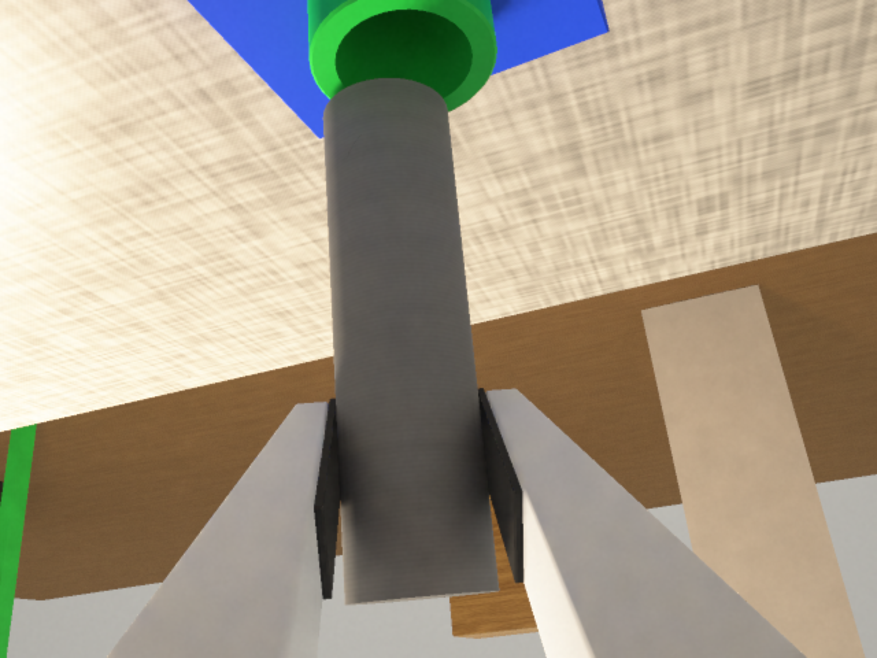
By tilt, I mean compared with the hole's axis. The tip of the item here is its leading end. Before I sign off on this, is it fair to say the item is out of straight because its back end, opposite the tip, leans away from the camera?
Yes

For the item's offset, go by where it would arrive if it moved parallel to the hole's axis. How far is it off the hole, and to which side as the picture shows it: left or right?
3.3 mm to the left

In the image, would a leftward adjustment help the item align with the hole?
No

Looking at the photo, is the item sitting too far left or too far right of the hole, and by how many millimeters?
Too far left, 3.3 mm

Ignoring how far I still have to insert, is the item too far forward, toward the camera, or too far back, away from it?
It's too far back.

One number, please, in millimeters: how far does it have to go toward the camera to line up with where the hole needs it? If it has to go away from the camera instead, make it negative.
+10.2 mm
